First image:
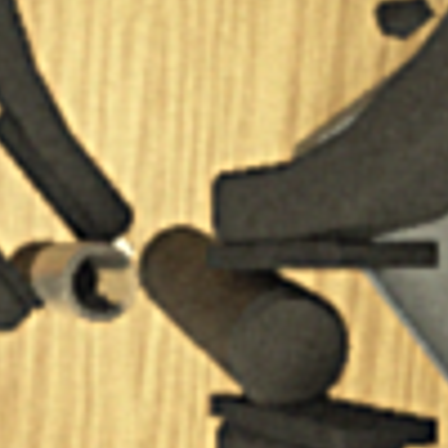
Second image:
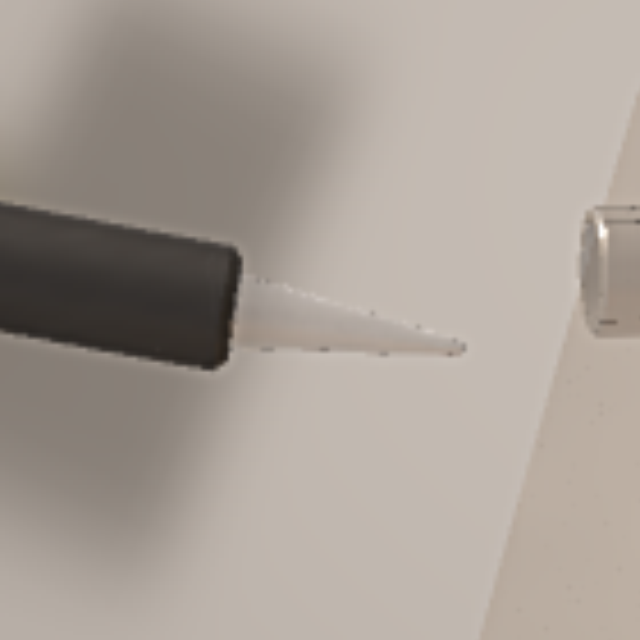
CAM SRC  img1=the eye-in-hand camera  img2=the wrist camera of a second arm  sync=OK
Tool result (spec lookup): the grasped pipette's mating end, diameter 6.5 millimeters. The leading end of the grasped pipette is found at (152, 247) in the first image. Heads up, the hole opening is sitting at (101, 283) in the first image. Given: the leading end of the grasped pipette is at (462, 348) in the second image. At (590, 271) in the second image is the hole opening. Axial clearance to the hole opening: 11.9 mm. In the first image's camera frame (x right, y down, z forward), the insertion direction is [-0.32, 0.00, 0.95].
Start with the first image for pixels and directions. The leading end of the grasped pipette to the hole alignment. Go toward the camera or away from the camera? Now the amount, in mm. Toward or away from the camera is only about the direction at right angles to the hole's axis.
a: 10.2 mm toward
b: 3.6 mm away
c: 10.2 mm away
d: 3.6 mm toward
d
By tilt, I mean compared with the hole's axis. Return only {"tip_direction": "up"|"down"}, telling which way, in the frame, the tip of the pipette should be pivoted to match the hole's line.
{"tip_direction": "down"}
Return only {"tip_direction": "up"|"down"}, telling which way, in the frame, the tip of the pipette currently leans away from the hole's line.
{"tip_direction": "up"}
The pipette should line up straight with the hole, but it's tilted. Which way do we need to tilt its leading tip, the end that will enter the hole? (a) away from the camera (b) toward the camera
b
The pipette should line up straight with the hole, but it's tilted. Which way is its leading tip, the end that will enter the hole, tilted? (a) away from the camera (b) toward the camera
a
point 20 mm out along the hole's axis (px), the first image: (141, 288)
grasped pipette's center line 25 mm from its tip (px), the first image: (186, 272)
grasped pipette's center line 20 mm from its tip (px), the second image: (237, 310)
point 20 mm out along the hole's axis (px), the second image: (368, 273)
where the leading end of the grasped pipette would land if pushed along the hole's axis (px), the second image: (594, 345)
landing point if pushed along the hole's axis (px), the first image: (128, 246)
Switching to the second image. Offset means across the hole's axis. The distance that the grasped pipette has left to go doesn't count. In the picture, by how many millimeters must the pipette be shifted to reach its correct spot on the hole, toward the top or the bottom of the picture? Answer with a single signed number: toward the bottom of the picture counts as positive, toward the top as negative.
-6.7 mm
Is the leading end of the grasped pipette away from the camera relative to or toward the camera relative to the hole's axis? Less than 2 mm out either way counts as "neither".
neither
